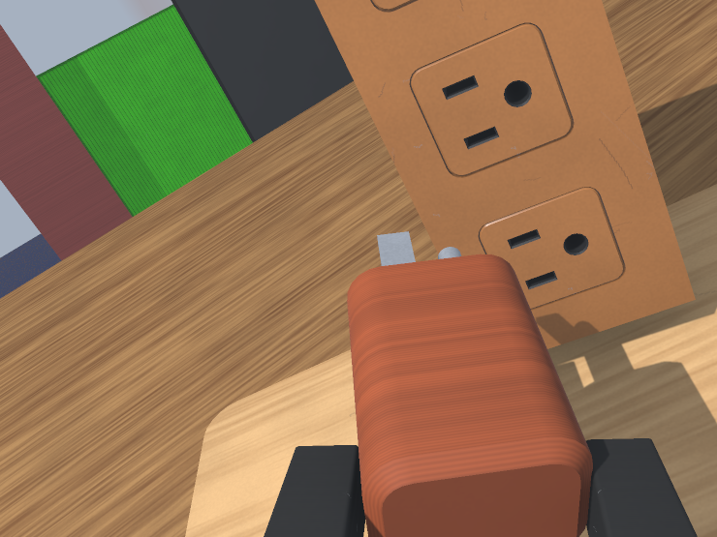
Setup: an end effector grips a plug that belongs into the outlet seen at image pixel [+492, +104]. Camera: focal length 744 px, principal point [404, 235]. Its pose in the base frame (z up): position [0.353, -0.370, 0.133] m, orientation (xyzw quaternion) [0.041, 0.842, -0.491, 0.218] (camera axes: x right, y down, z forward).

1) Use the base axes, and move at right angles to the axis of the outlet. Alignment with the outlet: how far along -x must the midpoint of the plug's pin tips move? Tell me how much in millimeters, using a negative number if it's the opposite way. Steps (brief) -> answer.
Move right ≈ 18.6 mm, along [-0.95, -0.13, -0.28]
Move to the far side ≈ -21.6 mm, along [0.28, 0.04, -0.96]
x: 18.6 × -0.95 + -21.6 × 0.28 = -23.7 mm
Answer: +23.7
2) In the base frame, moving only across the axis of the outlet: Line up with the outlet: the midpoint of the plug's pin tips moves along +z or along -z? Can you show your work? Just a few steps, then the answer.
Move right ≈ 18.6 mm, along [-0.95, -0.13, -0.28]
Move to the far side ≈ -21.6 mm, along [0.28, 0.04, -0.96]
z: 18.6 × -0.28 + -21.6 × -0.96 = 15.5 mm
Answer: +z
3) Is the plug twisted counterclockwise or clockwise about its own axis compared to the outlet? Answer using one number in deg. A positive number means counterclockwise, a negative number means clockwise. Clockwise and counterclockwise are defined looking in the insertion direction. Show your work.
Across its tip, its midline runs from [380, 263] to [460, 253]
Matched to the outlet, that would run from [384, 274] to [457, 242]
So it's rolled about 20° clockwise
Answer: -20
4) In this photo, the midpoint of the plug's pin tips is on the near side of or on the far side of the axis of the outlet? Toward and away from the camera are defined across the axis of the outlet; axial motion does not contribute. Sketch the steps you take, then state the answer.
Tip at [420, 258], outlet at [492, 104]
Gap along the axis ≈ 27.3 mm
Pushed straight in, it lands at [420, 201]
Its miss has a component of 88.0 px to the far side
Scale that way ≈ 4.08 px/mm
Offset = 88.0 / 4.08 = 21.6 mm
Answer: Far side
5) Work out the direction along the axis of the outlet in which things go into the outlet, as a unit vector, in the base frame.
[0.14, -0.99, 0.00]
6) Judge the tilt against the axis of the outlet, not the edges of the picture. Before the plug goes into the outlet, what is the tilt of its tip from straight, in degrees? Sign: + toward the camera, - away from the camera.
+5°
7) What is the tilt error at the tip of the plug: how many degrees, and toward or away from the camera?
5° toward the camera
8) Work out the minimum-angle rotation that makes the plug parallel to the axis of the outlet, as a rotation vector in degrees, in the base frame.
[6, 1, -5]
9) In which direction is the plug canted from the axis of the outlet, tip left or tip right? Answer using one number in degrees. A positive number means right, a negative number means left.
-7
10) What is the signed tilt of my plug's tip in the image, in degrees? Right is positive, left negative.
-7°
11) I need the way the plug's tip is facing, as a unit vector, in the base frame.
[0.23, -0.97, 0.11]
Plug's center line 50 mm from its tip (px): [464, 446]
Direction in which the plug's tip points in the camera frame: [-0.11, -0.52, 0.84]
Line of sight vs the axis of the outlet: 19 degrees
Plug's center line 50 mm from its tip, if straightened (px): [419, 431]
